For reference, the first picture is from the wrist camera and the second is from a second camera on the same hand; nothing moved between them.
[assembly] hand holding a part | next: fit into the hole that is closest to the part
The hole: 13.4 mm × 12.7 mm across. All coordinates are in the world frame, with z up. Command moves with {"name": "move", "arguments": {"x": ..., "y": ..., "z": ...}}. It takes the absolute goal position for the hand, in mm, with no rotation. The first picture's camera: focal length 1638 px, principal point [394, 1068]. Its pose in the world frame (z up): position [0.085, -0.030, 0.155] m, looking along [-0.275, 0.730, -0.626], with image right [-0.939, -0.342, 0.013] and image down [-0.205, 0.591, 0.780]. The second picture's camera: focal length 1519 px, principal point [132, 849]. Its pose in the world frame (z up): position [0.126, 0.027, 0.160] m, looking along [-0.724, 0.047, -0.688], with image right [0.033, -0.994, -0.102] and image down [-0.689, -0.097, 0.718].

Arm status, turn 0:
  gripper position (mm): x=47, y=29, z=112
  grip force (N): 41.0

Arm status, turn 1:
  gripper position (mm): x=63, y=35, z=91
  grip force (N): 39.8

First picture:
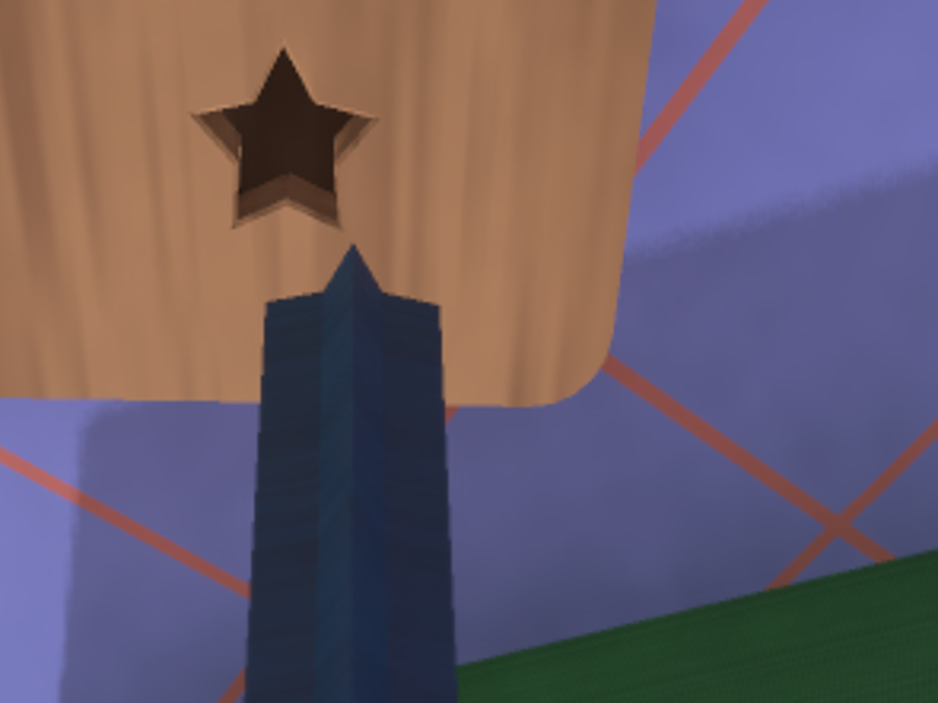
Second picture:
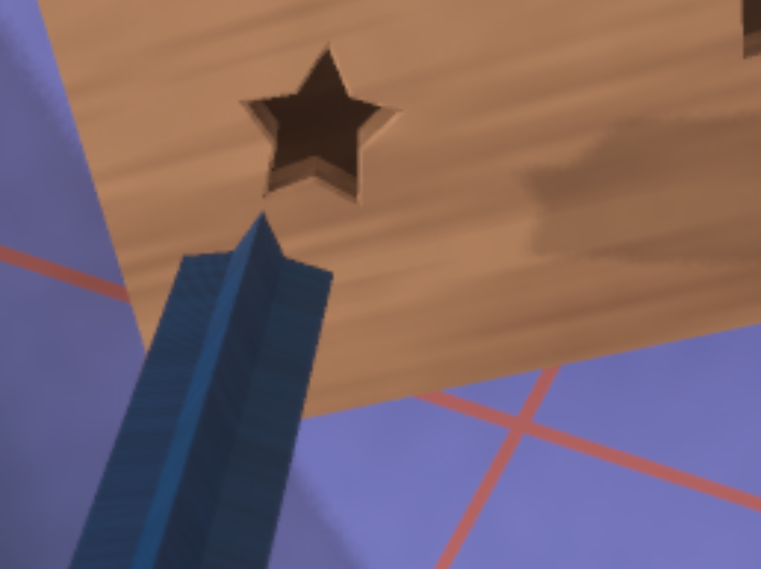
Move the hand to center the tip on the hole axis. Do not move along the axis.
{"name": "move", "arguments": {"x": 70, "y": 31, "z": 91}}
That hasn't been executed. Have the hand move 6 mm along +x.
{"name": "move", "arguments": {"x": 69, "y": 35, "z": 91}}
